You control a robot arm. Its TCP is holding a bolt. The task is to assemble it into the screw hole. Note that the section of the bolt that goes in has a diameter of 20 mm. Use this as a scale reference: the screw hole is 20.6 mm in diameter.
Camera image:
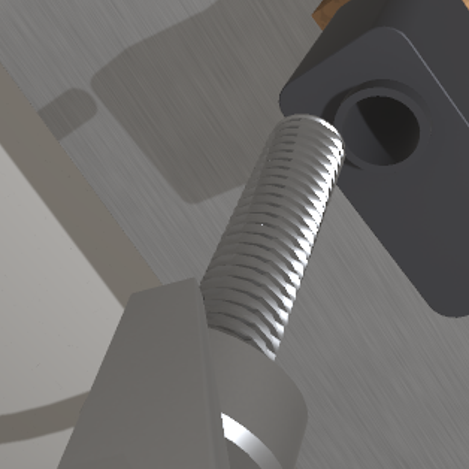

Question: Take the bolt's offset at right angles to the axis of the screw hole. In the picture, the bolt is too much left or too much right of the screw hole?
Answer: Too much left

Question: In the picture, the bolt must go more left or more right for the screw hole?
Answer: More right

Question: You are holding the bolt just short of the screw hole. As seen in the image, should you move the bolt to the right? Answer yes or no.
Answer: Yes

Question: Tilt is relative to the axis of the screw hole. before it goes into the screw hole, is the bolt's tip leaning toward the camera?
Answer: yes

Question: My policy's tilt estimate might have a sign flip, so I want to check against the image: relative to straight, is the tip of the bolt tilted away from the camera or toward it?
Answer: The tip is tilted toward the camera.
